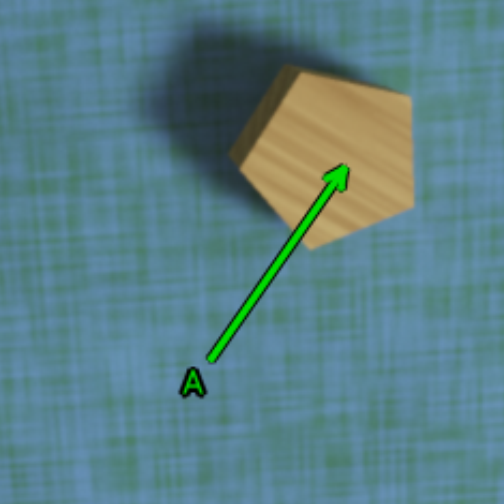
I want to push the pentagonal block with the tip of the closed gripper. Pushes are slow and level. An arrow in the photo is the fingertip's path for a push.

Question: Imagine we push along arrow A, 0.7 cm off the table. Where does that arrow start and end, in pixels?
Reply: From (211, 358) to (343, 169)

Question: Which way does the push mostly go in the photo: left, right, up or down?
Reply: up

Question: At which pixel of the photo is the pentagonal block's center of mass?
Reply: (325, 152)

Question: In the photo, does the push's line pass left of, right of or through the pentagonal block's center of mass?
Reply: Right of it

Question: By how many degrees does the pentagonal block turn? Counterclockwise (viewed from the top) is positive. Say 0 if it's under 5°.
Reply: 37
